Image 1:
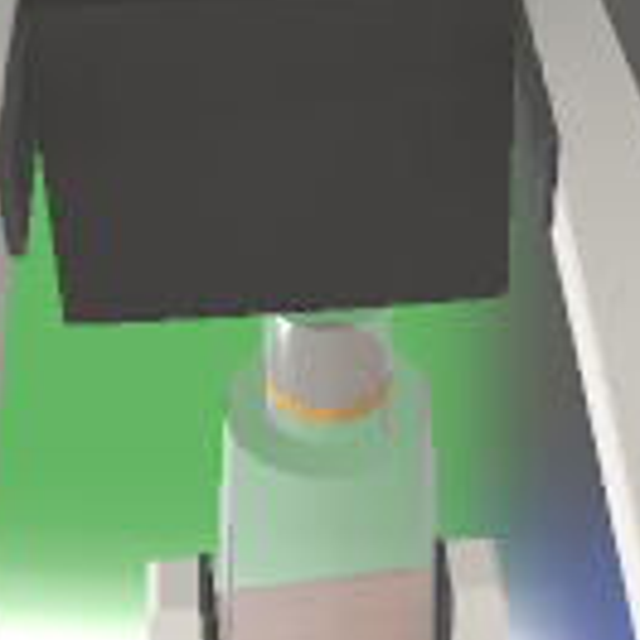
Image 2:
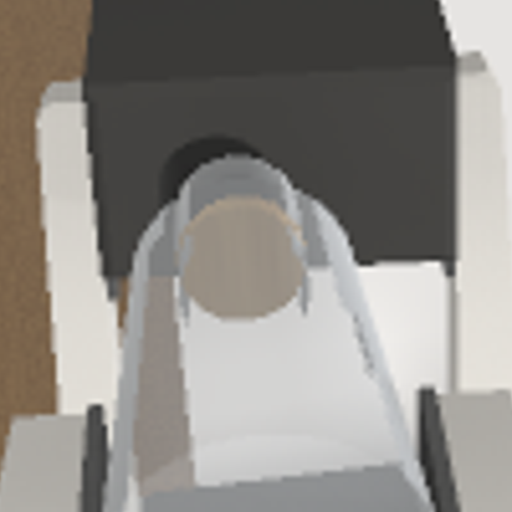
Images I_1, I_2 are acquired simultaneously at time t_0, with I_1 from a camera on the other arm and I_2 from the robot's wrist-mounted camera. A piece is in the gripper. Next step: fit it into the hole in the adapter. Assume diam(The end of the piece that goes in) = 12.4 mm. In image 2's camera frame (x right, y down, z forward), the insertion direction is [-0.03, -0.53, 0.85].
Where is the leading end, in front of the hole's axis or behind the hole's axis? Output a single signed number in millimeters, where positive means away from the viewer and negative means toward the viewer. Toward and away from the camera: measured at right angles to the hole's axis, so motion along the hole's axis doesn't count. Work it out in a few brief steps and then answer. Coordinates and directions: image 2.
Image 2: leading end at [236, 208], hole at [216, 189]
Image 1: leading end at [327, 289], hole at [348, 243]
Let g be the gap along the axis, d the offset away from image 2's camera, and s the offset to the right in image 2
s ≈ 2.0 mm
In image 2 it looks 2.1 mm out along the axis: 0.47 g + 0.88 d - 0.01 s = 2.1
In image 1 it looks 4.4 mm out along the axis: 0.79 g + 0.61 d + 0.06 s = 4.4
Solving: g = 6.1 mm, d = -0.8 mm
Final answer: -0.8
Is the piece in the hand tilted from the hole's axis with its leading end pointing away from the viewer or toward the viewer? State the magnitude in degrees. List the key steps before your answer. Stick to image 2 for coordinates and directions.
If it were straight, the piece would be seen about 29° from end-on
It's seen about 26° from end-on
Its rear end leans 29 - 26 = 3° toward the viewer, so its leading end points away from the viewer
Final answer: Away, 3°
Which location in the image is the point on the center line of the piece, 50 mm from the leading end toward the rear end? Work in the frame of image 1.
[327, 602]
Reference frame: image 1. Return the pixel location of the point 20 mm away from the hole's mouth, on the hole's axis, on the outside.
[352, 397]
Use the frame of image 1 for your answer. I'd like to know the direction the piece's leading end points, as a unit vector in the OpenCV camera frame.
[-0.02, -0.87, -0.49]
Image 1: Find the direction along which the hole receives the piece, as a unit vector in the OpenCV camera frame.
[-0.05, -0.90, -0.44]
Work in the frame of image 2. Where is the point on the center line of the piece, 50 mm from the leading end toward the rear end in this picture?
[262, 477]
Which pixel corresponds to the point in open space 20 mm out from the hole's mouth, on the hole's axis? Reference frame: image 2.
[218, 286]
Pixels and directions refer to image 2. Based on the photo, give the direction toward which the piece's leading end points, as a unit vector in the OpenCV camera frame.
[-0.05, -0.48, 0.88]
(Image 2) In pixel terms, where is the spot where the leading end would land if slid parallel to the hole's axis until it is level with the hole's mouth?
[235, 180]
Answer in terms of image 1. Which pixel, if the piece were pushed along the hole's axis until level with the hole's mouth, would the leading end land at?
[325, 239]
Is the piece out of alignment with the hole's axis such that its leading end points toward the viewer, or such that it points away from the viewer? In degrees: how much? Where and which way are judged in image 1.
Toward, 3°
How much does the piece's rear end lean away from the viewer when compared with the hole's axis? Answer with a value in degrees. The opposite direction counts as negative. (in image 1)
3
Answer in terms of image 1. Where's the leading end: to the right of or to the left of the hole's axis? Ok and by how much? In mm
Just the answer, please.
Left, 2.1 mm
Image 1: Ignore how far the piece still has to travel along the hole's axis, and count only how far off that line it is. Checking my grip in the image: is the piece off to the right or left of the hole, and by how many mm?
Left, 2.1 mm
